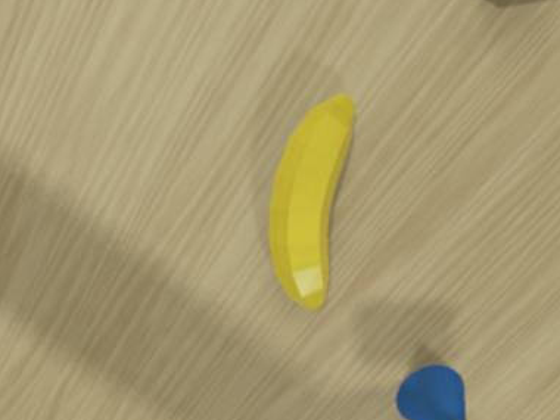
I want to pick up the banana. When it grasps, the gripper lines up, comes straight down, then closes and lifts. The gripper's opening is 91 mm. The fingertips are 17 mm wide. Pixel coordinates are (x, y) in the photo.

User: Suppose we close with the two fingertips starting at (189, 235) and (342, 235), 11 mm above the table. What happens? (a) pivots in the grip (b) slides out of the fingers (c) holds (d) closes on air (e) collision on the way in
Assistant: c
